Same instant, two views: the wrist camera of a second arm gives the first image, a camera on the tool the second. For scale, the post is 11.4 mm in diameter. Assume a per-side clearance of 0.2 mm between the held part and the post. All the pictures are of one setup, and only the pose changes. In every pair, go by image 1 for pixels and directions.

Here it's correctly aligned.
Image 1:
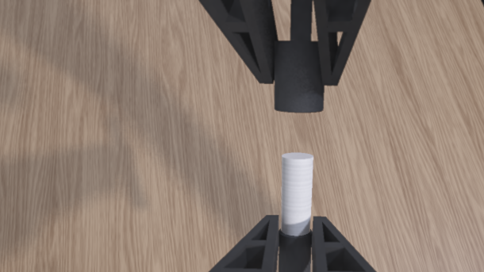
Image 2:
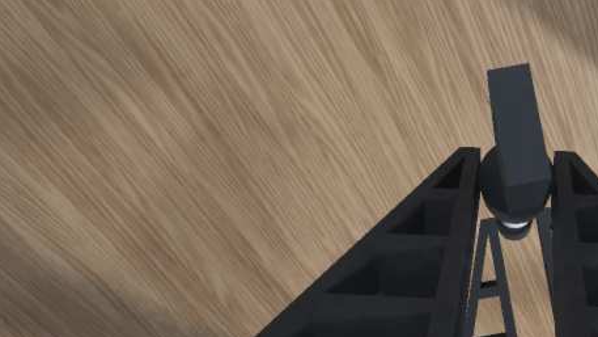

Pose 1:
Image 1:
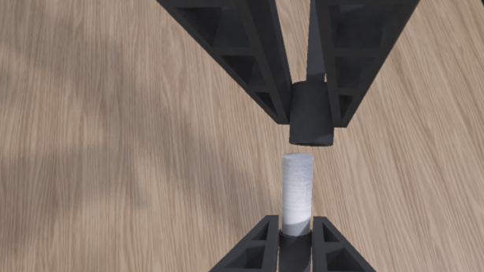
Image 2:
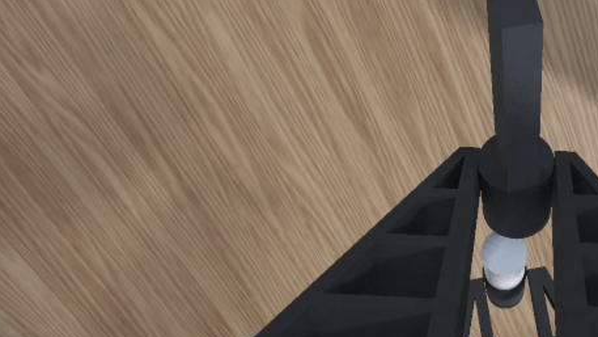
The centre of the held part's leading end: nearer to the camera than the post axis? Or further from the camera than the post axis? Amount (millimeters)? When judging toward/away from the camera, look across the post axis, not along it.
further, 9.6 mm
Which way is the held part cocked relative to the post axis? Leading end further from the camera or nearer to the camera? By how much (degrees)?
nearer, 16°
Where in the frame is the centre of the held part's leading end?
(310, 144)
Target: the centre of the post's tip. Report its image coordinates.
(297, 155)
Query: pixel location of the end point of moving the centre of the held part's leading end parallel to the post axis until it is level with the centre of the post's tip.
(310, 150)

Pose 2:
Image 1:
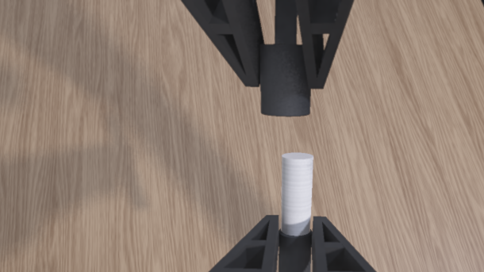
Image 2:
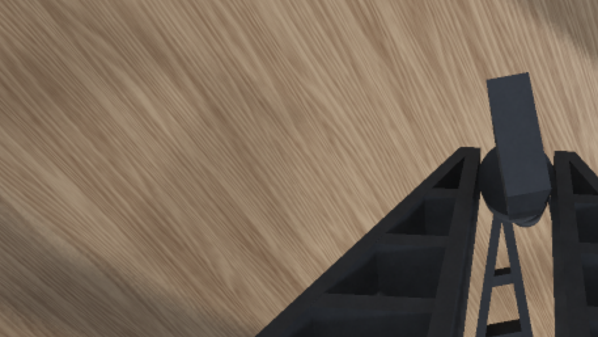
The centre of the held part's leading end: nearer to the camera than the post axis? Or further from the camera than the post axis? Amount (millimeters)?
nearer, 1.5 mm
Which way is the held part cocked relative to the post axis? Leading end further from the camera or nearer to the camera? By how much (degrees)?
0°
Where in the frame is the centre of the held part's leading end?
(285, 113)
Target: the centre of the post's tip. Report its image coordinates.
(297, 155)
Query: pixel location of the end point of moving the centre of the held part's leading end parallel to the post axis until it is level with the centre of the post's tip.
(284, 156)

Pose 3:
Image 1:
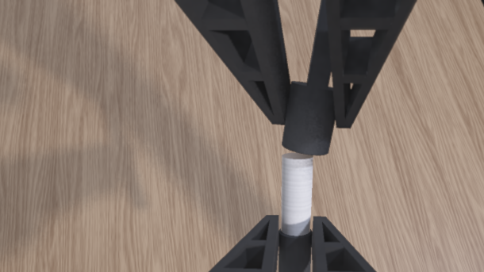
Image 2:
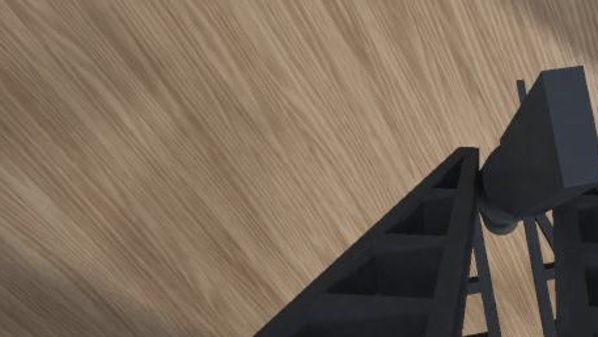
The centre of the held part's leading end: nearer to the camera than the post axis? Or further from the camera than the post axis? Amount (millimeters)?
nearer, 1.5 mm
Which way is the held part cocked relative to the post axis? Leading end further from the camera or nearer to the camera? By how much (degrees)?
further, 2°
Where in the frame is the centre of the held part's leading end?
(304, 148)
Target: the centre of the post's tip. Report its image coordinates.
(297, 155)
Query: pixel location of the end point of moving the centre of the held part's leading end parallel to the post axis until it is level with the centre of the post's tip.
(304, 157)

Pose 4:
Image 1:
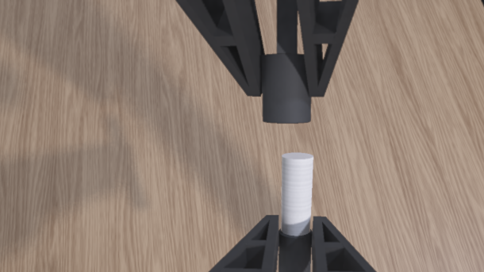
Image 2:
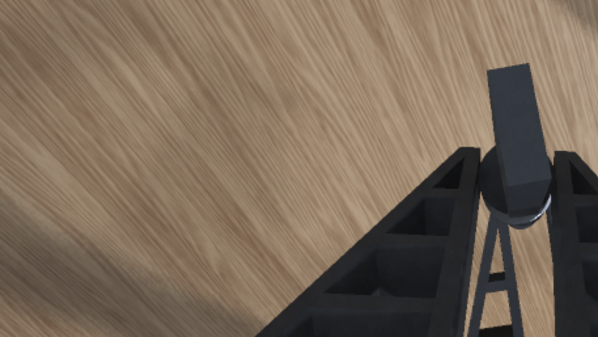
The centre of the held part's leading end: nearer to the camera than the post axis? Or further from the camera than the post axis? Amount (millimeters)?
further, 0.9 mm
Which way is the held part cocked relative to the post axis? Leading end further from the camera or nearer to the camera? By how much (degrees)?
nearer, 3°
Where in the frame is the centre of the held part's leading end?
(286, 121)
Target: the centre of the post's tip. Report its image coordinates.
(297, 155)
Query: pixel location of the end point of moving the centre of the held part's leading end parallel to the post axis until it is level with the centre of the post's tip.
(286, 155)

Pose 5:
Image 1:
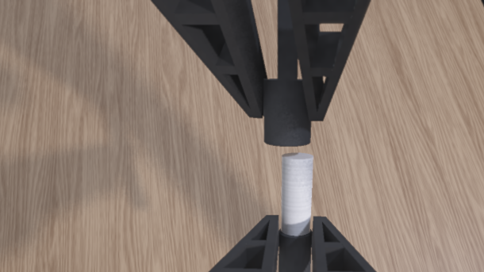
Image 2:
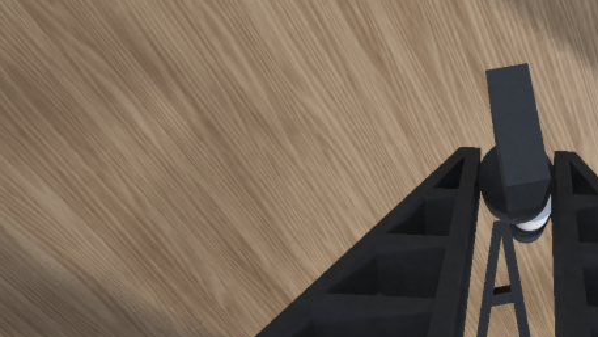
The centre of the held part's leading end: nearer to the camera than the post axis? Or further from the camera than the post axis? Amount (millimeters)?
further, 2.5 mm
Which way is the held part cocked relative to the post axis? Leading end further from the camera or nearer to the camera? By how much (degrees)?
0°
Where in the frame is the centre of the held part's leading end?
(287, 142)
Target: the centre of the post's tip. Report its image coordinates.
(297, 155)
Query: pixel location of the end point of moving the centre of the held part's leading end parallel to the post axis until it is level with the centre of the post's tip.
(287, 154)
